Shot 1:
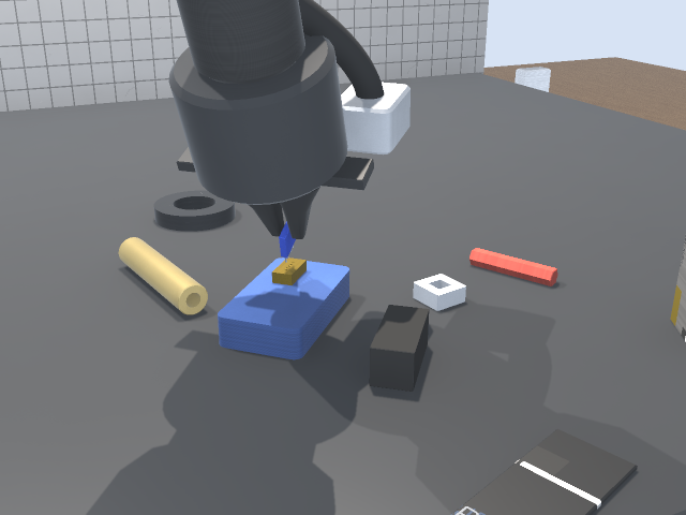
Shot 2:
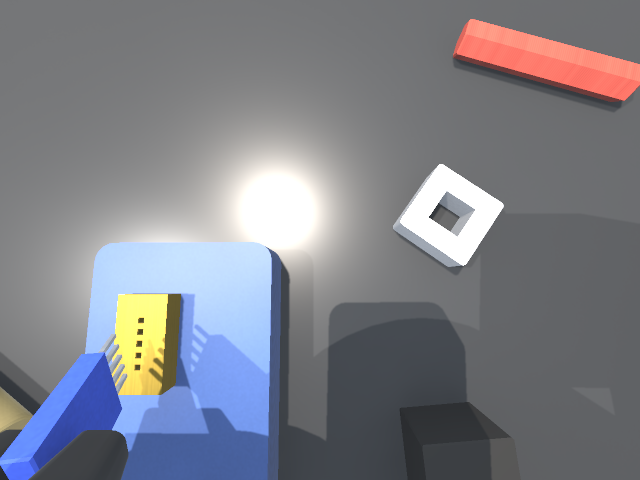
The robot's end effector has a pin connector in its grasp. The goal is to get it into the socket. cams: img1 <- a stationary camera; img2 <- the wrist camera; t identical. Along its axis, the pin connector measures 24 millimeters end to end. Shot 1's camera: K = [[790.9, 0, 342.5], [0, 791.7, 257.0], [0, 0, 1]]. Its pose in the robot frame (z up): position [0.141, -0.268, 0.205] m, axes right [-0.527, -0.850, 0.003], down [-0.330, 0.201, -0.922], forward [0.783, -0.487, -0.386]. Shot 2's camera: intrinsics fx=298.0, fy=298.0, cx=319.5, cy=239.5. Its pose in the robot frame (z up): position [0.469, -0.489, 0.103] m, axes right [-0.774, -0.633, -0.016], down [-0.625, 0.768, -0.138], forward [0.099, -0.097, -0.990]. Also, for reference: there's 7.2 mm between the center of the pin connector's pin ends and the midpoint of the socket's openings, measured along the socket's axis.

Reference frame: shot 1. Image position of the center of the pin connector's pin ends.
(289, 254)

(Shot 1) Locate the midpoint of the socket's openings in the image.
(289, 265)

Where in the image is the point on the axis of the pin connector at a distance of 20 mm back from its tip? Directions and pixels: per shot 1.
(287, 232)

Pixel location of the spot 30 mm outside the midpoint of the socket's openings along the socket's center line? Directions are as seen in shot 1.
(288, 214)

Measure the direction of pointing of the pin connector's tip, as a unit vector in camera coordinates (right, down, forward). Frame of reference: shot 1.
[0.00, 0.57, 0.82]

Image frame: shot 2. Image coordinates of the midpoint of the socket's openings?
(139, 343)

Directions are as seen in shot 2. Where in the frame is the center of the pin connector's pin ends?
(119, 355)

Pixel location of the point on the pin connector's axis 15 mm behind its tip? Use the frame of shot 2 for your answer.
(75, 428)

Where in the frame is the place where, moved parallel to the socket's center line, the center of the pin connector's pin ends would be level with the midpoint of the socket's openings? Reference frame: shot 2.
(141, 347)

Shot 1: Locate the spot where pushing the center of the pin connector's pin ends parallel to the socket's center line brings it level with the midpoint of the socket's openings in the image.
(289, 266)

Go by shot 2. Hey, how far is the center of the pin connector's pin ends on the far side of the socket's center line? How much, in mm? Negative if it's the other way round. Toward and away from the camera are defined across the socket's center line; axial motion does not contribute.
-0.3

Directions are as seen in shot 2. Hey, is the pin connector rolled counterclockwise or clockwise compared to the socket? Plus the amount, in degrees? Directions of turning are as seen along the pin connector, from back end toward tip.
0°

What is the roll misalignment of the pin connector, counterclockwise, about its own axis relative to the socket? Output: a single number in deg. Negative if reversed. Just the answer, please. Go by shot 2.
0

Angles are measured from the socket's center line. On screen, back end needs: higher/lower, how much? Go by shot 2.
Higher, 32°

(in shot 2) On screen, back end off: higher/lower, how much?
Lower, 32°

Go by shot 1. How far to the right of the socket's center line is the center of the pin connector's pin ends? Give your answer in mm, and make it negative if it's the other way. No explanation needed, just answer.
0.2
